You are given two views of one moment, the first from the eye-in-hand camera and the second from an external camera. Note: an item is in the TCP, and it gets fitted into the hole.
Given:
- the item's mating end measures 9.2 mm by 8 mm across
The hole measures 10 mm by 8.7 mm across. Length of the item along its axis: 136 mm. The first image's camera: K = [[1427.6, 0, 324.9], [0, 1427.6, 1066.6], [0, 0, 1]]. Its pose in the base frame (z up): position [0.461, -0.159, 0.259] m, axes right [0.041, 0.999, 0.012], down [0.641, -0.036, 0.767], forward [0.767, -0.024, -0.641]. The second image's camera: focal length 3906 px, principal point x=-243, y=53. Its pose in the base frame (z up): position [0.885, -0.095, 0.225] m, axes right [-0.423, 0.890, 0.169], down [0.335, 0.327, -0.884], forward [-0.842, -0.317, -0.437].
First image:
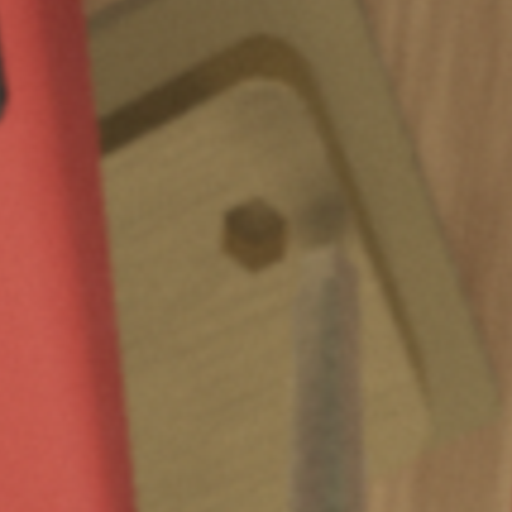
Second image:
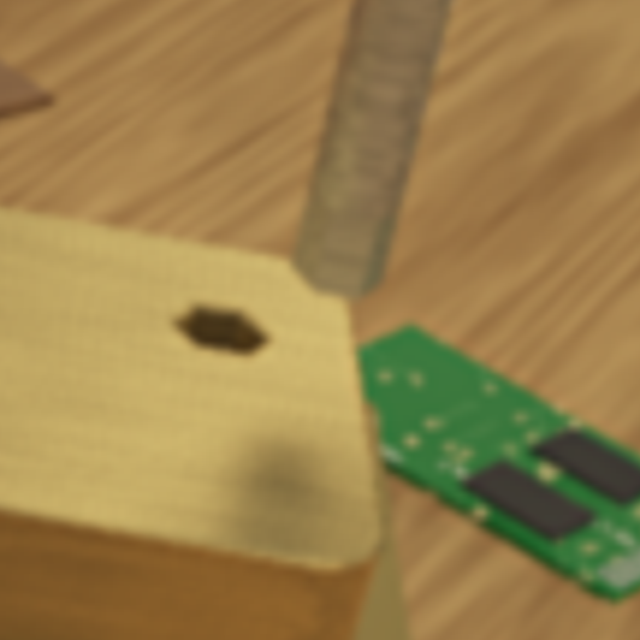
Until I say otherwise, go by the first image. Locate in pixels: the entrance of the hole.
x=254, y=238
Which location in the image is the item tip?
x=326, y=277
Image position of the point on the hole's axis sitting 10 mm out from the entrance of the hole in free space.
x=253, y=266
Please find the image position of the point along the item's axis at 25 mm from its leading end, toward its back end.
x=326, y=367
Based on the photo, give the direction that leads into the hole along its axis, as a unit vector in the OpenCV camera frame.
[-0.01, -0.77, 0.64]
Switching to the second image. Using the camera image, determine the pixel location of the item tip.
x=334, y=280
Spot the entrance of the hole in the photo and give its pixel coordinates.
x=221, y=328
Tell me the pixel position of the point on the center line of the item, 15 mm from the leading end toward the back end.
x=366, y=150
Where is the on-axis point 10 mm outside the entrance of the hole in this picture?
x=243, y=243
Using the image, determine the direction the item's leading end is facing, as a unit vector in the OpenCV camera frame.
[-0.13, 0.87, 0.48]
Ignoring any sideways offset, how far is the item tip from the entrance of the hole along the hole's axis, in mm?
11 mm
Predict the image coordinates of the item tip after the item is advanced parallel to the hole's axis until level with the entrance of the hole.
x=310, y=370
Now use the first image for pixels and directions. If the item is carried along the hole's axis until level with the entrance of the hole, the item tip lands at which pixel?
x=325, y=247
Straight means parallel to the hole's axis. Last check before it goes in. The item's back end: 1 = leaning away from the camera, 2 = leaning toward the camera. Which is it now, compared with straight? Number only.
1
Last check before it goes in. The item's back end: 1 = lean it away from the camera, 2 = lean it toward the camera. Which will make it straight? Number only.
2
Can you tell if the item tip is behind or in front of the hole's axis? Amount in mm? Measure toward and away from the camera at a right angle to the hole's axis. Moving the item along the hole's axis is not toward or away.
Behind, 1 mm
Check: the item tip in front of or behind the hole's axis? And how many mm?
Behind, 1 mm
